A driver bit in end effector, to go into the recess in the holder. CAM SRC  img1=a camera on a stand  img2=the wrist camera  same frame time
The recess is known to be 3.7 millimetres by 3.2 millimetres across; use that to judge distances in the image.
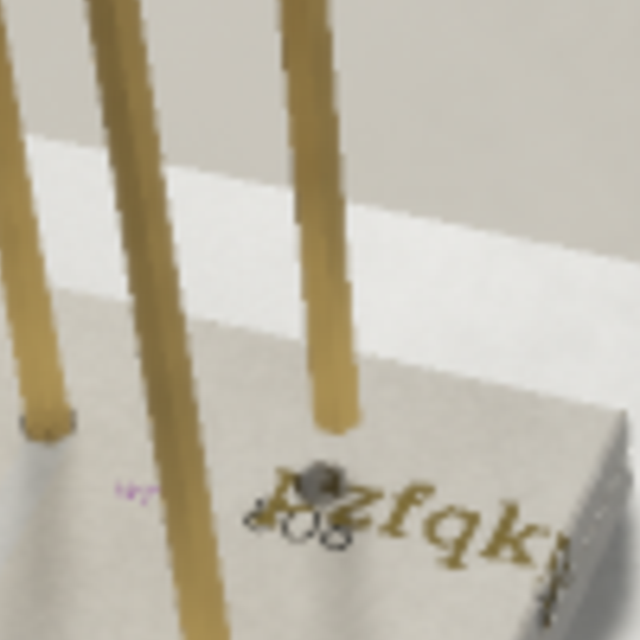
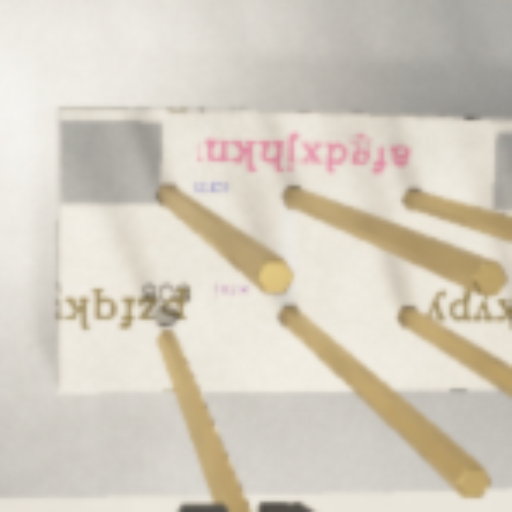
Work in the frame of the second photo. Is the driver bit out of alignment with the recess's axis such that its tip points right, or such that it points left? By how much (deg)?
Right, 1°

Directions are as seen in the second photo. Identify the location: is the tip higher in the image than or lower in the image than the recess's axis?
Lower

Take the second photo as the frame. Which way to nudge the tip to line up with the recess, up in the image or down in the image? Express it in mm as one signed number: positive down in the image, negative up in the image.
-3

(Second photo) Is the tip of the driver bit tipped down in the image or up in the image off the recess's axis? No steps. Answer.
Up

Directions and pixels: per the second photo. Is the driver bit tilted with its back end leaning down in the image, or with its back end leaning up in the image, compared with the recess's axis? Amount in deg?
Down, 2°

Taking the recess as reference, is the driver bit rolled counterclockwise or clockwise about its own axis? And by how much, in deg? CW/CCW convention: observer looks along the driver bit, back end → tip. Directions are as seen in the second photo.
Hard to tell from this view: probably between 19° clockwise and 17° counterclockwise. A closer look or another angle would help.
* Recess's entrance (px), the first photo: (320, 484)
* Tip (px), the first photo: (336, 419)
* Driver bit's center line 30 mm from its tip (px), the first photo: (307, 50)
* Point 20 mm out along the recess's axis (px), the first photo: (292, 252)
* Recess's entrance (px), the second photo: (166, 316)
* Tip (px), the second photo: (167, 339)
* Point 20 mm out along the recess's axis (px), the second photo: (182, 344)
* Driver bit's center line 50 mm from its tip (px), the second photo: (210, 449)
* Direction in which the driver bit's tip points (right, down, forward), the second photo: [-0.03, -0.25, 0.97]
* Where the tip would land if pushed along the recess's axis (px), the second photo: (165, 335)
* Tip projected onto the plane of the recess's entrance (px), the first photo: (340, 451)
